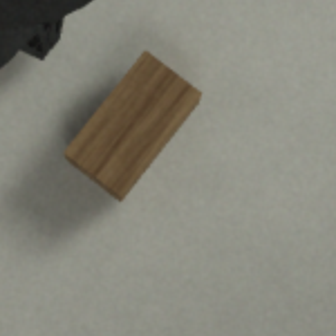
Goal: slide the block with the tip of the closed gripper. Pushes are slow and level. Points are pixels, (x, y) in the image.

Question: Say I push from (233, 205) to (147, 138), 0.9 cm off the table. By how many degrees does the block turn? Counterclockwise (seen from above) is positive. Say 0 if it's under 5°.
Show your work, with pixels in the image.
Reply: In the image, it goes mostly left.
The center of mass is at (132, 127).
The push's line passes through the center of mass.
Pushing left, through the center of mass, slides it with almost no turn.
Answer: 0
